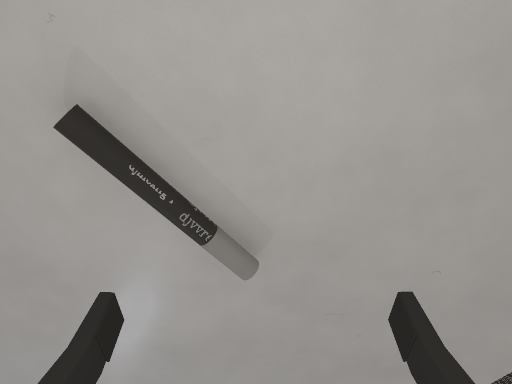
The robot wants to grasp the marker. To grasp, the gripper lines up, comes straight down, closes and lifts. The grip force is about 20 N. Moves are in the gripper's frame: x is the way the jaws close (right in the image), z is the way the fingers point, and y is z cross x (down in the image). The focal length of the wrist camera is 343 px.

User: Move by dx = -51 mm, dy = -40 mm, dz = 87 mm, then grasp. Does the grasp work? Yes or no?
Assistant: No

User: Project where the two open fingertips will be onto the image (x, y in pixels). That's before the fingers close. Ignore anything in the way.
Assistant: (53, 98) and (244, 97)

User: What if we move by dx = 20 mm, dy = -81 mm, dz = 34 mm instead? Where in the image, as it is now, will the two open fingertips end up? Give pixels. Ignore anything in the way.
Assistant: (163, 20) and (488, 19)

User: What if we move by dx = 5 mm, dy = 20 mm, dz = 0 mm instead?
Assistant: (145, 340) and (393, 340)

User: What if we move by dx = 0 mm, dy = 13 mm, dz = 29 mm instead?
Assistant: (149, 267) and (363, 266)

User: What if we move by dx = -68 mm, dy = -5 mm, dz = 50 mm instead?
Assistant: (2, 205) and (205, 204)
